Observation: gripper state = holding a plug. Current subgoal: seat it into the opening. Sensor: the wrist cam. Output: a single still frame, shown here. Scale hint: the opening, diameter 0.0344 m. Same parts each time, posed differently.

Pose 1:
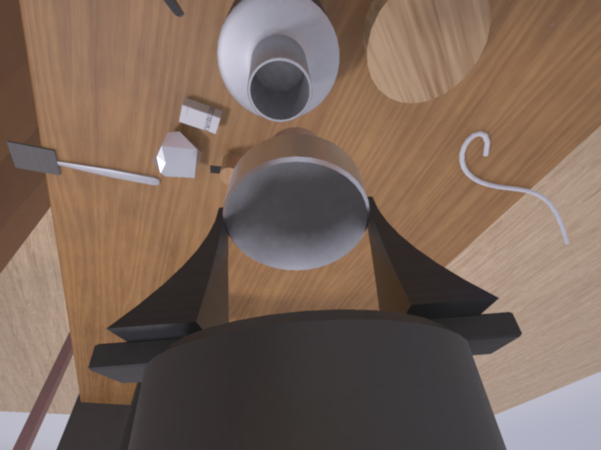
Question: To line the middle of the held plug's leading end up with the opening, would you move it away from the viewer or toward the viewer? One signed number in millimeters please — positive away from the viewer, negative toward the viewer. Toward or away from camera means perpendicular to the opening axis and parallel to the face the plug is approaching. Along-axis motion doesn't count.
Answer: 0.2
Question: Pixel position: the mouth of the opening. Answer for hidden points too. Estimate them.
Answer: (280, 92)

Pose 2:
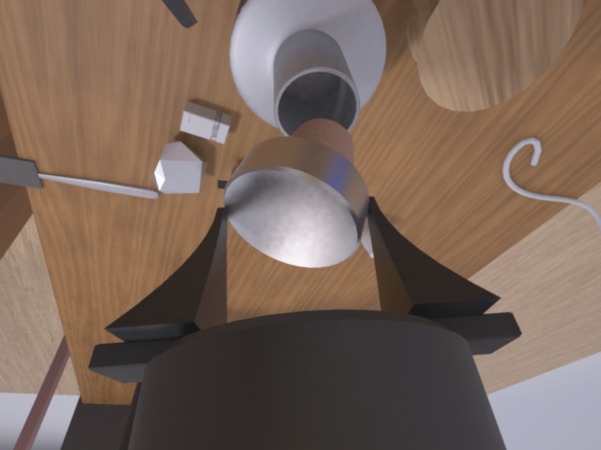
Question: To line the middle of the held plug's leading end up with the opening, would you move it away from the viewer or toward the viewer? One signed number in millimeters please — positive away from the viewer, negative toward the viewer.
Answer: -6.2
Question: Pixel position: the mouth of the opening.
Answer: (317, 111)
